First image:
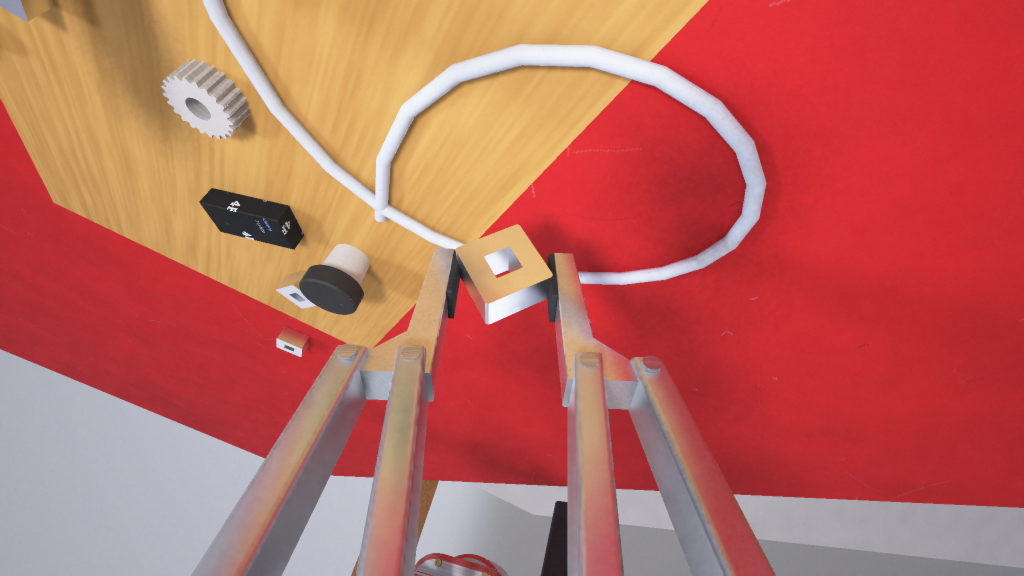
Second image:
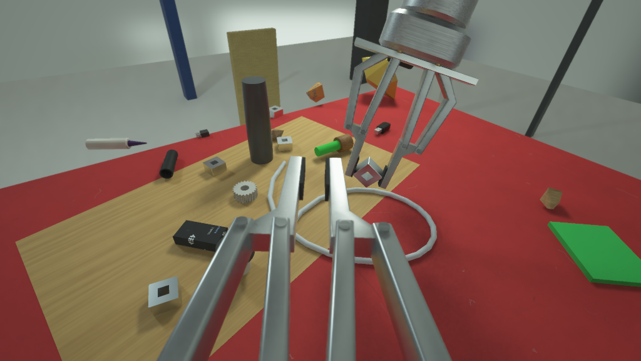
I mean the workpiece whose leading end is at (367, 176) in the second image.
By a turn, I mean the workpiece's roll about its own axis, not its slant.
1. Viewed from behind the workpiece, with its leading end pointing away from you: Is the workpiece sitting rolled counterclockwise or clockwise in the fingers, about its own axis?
counterclockwise

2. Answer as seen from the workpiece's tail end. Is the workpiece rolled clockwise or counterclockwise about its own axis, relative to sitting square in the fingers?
counterclockwise
